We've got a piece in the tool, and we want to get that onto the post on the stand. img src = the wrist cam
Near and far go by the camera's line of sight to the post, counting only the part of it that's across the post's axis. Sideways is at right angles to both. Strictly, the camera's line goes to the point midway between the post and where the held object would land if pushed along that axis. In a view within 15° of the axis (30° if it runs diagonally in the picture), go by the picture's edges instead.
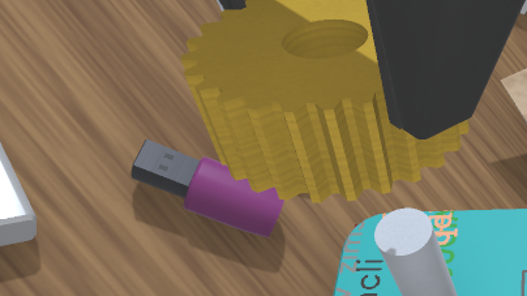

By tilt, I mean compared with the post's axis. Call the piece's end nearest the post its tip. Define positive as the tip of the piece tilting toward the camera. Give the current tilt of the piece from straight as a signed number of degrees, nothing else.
10
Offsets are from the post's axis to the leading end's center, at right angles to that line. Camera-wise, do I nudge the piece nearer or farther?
farther
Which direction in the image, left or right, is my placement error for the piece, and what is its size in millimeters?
Left, 1.8 mm
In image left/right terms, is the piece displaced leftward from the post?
Yes
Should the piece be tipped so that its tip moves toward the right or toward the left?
Its tip should move toward the right.
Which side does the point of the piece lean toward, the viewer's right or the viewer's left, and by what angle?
The viewer's left, 9°
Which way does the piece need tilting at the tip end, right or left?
Right
